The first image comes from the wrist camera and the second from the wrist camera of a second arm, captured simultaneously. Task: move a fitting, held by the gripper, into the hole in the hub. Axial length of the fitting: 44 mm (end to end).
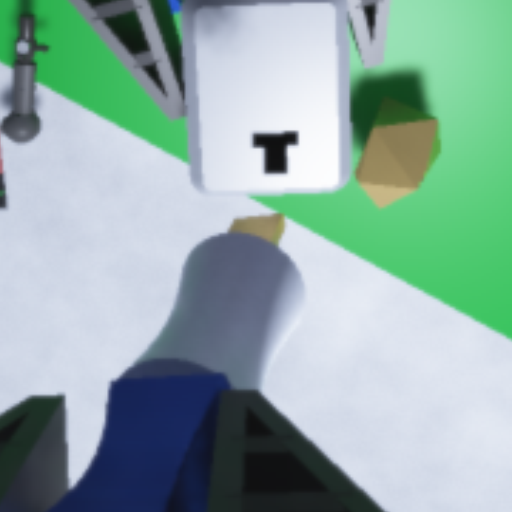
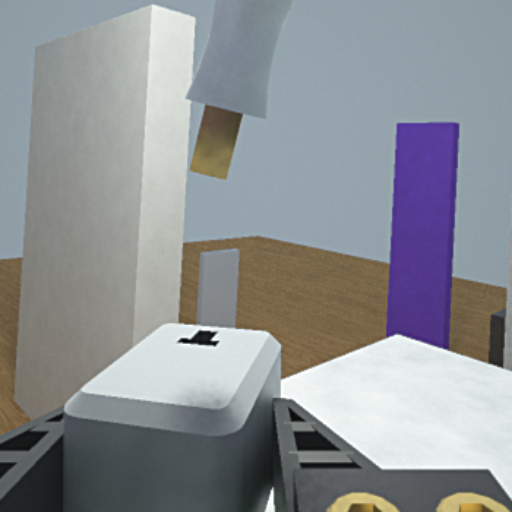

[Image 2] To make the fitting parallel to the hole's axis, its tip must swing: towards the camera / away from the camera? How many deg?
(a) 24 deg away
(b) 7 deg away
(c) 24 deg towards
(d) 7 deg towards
d
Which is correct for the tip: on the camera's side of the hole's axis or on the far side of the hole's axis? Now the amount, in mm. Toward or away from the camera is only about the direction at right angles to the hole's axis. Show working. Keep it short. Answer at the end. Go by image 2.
Image 2: tip at [209, 173], hole at [202, 337]
Image 1: tip at [265, 238], hole at [275, 153]
Let g be the gap along the axis, d the offset away from image 2's camera, and s the offset to the right in image 2
s ≈ 1.0 mm
In image 2 it looks 23.0 mm out along the axis: 0.94 g + 0.33 d = 23.0
In image 1 it looks 8.6 mm out along the axis: 0.45 g + 0.86 d + 0.24 s = 8.6
Solving: g = 25.8 mm, d = -3.8 mm
Answer: camera's side, 3.8 mm
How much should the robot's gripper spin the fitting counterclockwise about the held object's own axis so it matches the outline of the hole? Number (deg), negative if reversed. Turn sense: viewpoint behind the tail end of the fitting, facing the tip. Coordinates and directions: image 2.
-12
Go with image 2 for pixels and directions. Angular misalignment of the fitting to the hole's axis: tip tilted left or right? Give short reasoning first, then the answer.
Tip at [209, 173]
20 mm back along its center line: [242, 42]
If it were straight, that would be at [210, 40]
The difference has a component of 31.1 px right
At about 6.74 px/mm, that's 31.1 / 6.74 = 4.6 mm
Its tail end leans asin(4.6 / 20) = 13° that way, so its tip points left
Answer: left
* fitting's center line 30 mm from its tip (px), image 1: [177, 433]
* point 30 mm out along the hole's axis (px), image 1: [288, 288]
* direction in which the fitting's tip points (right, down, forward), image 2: [-0.25, 0.97, 0.09]
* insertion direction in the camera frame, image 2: [0.00, 1.00, -0.02]
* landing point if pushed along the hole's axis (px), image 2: [208, 346]
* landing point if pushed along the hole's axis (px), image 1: [258, 131]
